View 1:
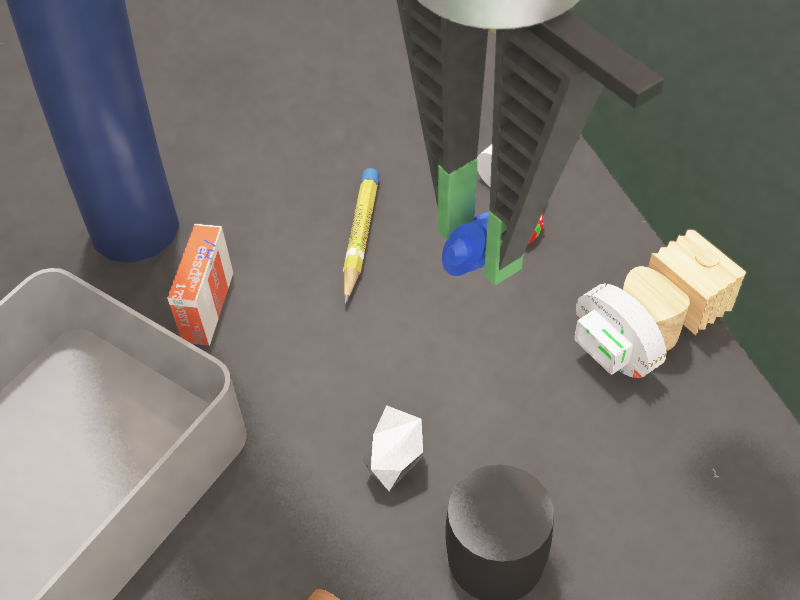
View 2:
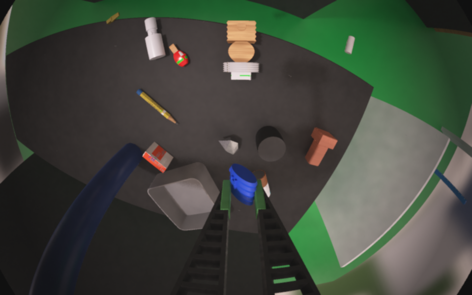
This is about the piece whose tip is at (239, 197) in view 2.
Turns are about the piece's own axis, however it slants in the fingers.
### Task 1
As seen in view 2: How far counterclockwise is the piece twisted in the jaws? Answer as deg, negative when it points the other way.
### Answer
+27

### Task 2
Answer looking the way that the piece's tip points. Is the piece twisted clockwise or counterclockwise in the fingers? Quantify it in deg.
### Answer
27° counterclockwise
